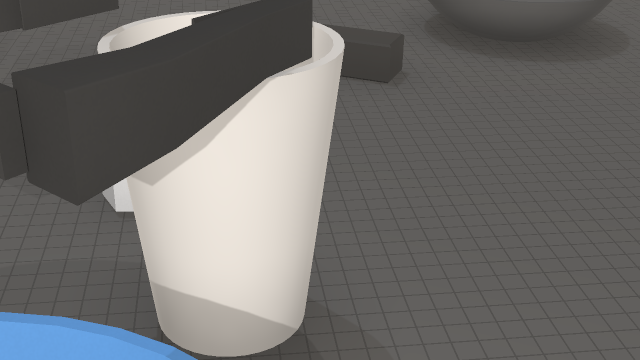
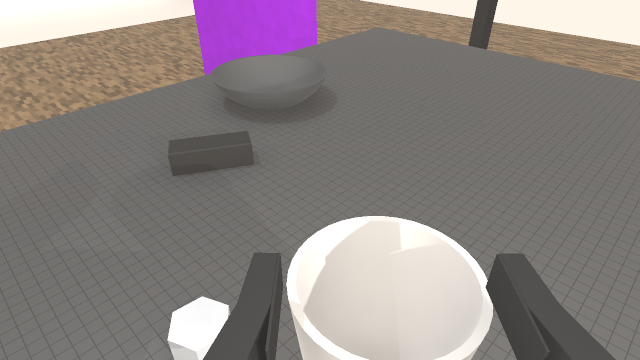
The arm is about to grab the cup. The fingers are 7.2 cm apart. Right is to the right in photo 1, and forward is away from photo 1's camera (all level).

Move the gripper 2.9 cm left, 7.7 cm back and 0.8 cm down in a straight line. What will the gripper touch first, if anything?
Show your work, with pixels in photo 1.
Path of the gripper's tip: (195, 1) to (15, 119)
Height above the table: 11.6 cm to 10.8 cm
Nothing is in the way.
Answer: Nothing
